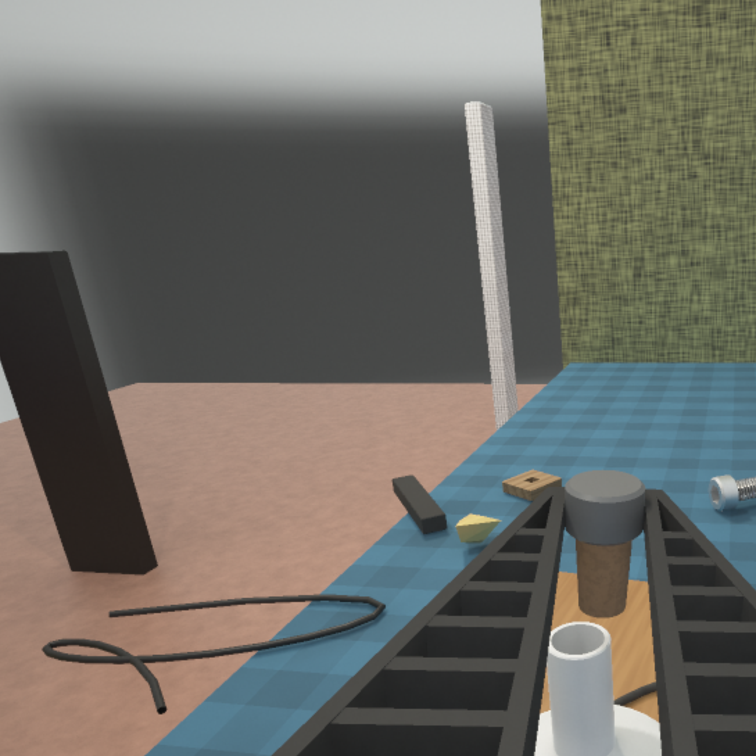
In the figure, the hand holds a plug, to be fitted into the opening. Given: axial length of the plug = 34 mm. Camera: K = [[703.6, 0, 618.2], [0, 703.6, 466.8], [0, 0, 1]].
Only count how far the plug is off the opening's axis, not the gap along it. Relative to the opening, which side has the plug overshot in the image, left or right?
Right
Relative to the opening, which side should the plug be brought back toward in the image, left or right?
Left
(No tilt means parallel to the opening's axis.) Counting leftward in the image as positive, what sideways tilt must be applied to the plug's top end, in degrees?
4°
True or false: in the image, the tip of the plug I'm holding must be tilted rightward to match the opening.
True
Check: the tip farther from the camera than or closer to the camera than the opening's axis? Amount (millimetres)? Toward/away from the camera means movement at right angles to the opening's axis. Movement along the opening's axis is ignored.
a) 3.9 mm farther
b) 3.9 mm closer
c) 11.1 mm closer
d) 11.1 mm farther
b
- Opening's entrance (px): (577, 639)
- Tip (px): (602, 605)
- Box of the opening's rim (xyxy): [551, 624, 604, 654]
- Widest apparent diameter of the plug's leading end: 47 px
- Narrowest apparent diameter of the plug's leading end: 25 px
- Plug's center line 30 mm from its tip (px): (604, 498)
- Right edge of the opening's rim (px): (604, 637)
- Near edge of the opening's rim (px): (578, 654)
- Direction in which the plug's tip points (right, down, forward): [-0.03, 0.94, 0.35]
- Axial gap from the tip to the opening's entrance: 12.3 mm
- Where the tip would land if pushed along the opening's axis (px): (604, 645)
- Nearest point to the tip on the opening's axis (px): (575, 599)
